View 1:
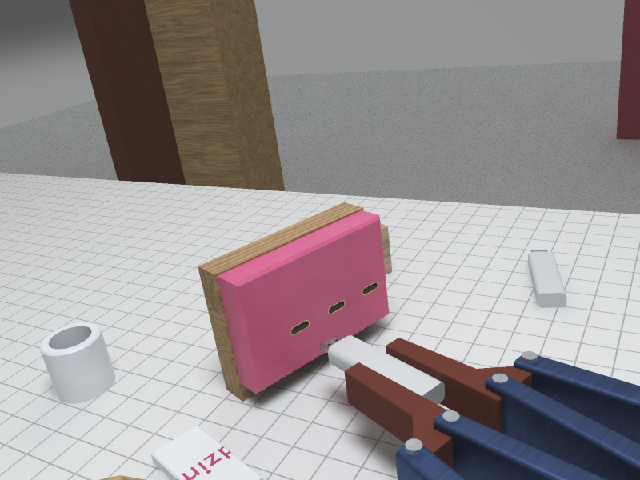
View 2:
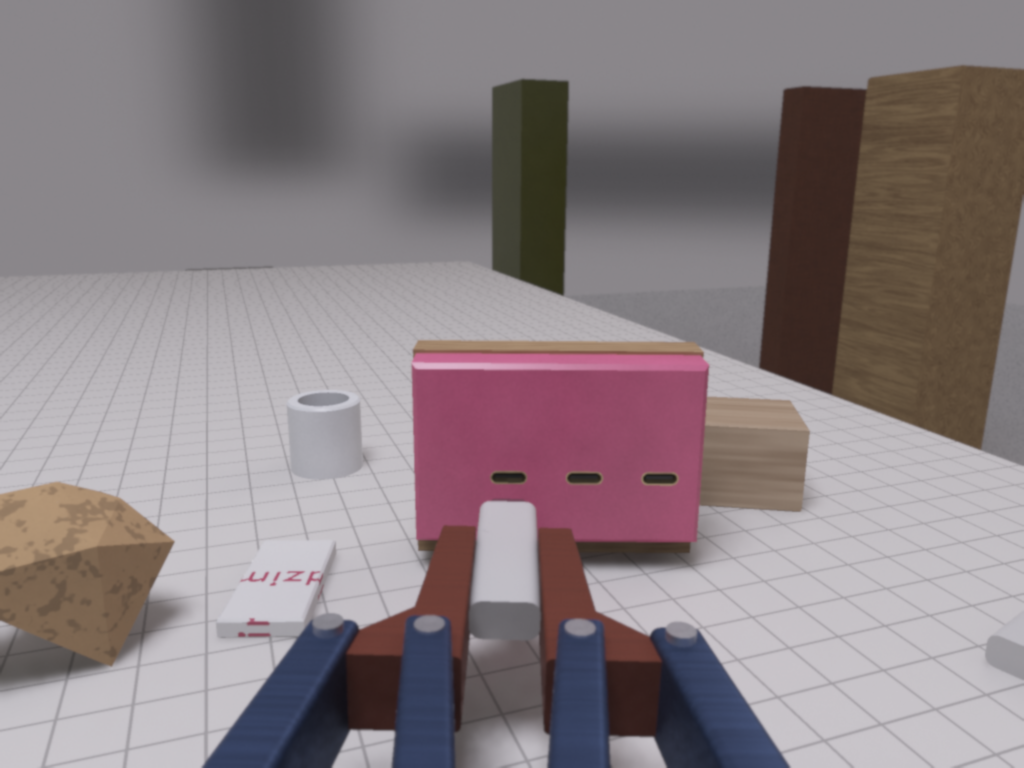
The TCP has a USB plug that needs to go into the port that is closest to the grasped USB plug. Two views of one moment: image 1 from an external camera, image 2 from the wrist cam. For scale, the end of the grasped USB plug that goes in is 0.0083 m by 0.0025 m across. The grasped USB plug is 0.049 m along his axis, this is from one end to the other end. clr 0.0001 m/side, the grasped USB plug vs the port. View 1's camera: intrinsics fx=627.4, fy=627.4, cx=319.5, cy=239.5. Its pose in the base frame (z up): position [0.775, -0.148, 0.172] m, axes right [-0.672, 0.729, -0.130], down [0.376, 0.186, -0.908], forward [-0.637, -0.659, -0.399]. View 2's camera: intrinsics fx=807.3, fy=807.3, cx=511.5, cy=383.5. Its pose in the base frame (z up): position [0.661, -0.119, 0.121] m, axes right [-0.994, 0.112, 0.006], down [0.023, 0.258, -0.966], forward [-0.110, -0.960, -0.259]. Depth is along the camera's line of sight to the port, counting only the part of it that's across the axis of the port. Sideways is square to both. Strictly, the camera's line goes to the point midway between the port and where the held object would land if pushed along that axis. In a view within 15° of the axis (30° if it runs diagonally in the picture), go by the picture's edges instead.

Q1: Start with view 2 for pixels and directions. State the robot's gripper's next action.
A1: It's lined up and straight, so push it straight in.
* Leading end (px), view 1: [327, 341]
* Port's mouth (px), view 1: [300, 327]
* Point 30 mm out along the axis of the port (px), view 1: [354, 356]
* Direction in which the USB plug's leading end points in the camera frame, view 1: [-0.64, -0.24, 0.73]
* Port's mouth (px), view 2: [508, 477]
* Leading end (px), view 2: [508, 503]
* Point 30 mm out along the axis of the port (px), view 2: [507, 529]
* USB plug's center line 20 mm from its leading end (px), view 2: [507, 543]
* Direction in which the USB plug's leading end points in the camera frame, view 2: [0.01, -0.27, 0.96]
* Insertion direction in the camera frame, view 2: [0.01, -0.26, 0.97]
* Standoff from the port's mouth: 16 mm
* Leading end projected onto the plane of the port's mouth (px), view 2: [508, 477]
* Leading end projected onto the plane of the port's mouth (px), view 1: [300, 327]
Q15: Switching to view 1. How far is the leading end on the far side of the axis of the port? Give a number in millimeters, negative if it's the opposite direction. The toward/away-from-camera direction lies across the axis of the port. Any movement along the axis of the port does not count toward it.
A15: 0
